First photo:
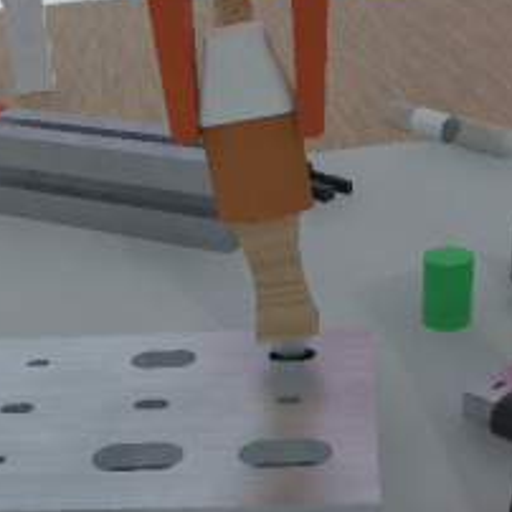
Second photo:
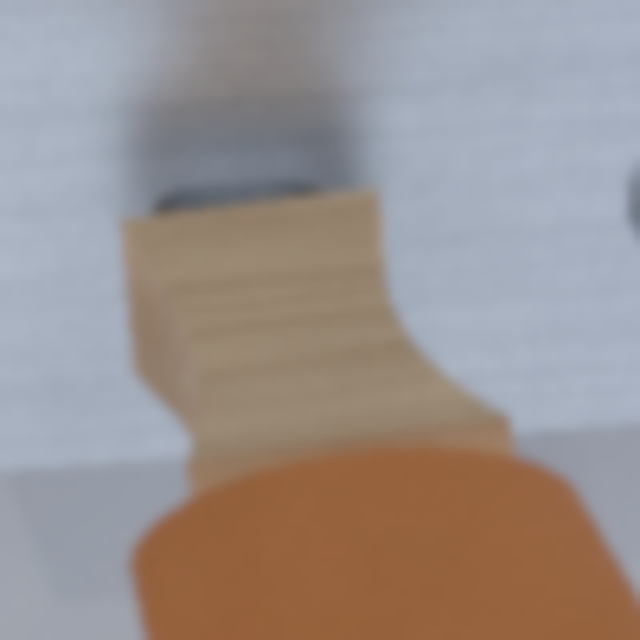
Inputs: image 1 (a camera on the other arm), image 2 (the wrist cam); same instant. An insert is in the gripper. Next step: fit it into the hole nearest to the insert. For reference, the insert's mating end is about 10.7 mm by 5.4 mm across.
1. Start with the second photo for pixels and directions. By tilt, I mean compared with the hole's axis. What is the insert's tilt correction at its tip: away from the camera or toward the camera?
The tip needs 4° toward the camera.
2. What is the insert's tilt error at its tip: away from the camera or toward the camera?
The tip is off by 4° away from the camera.
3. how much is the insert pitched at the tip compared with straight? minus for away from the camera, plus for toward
-4°
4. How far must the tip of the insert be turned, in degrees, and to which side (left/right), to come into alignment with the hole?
6 degrees, right
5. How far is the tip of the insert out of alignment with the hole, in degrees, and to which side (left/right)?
6 degrees, left
